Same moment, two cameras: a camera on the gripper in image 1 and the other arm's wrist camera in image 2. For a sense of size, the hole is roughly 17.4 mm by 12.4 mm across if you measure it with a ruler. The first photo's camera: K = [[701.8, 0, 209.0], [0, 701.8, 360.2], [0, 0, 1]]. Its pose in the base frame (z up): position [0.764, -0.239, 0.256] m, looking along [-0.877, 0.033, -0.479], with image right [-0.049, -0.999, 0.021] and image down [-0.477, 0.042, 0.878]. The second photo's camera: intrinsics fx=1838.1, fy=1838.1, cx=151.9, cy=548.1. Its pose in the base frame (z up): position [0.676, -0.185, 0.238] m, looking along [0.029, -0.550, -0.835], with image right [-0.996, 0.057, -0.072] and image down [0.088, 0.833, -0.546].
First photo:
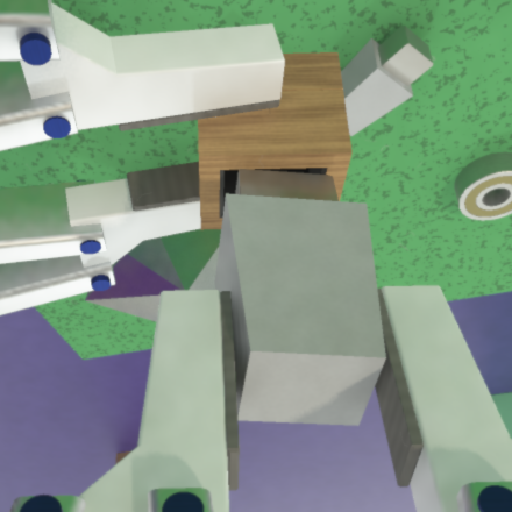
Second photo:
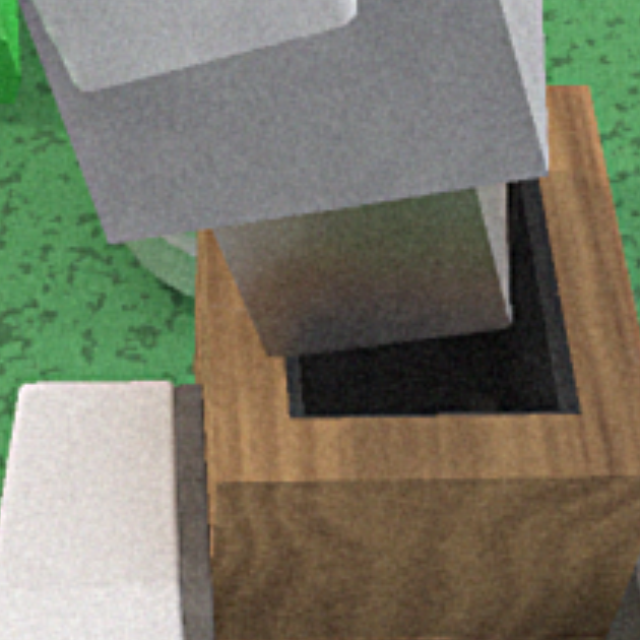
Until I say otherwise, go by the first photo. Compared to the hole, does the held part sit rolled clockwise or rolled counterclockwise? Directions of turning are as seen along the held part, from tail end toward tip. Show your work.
Across its tip, its midline runs from (236, 195) to (322, 201)
Matched to the hole, that would run from (236, 199) to (323, 197)
So it's rolled about 6° clockwise
Answer: Clockwise
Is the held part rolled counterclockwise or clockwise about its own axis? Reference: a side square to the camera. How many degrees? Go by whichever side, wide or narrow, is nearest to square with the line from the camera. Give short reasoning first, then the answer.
Across its tip, its midline runs from (236, 195) to (322, 201)
Square to the camera, that would run from (237, 205) to (323, 190)
So it's rolled about 16° clockwise
Answer: 16 degrees clockwise
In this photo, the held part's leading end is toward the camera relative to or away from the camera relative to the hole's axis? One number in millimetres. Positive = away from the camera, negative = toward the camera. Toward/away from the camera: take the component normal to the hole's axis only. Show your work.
The first photo: tip at (280, 198), hole at (270, 193)
The second photo: tip at (392, 218), hole at (416, 268)
Let g be the gap along the axis, d the offset away from the first photo's camera, and s the offset to the right in the first photo
s ≈ 1.6 mm
In the first photo it looks 1.0 mm out along the axis: 0.79 g + 0.61 d = 1.0
In the second photo it looks -1.6 mm across the axis (right is positive): 0.94 d - 0.34 s = -1.6
Solving: g = 2.1 mm, d = -1.1 mm
Answer: -1.1
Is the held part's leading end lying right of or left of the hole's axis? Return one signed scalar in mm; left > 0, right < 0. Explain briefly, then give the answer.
Tip at (280, 198), hole at (270, 193)
Gap along the axis ≈ 2.1 mm
Pushed straight in, it lands at (279, 189)
Its miss has a component of 8.8 px right
Scale that way ≈ 5.49 px/mm
Offset = 8.8 / 5.49 = 1.6 mm
Answer: -1.6
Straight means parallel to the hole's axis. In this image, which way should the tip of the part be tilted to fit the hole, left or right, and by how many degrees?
Right, 2 degrees
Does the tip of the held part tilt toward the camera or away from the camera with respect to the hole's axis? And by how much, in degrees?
18 degrees away
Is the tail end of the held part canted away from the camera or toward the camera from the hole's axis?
Toward
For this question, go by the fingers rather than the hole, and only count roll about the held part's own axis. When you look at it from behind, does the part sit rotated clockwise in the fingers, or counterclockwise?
clockwise
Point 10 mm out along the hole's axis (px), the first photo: (274, 239)
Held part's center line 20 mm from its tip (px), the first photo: (290, 270)
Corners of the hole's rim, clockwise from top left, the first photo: (224, 172), (322, 170), (313, 213), (223, 215)
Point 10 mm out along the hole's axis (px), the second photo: (441, 120)
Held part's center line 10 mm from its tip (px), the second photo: (347, 74)
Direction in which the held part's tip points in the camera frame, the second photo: [0.31, 0.52, 0.80]
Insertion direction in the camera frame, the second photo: [0.01, 0.55, 0.83]
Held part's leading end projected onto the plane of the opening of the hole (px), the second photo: (387, 247)
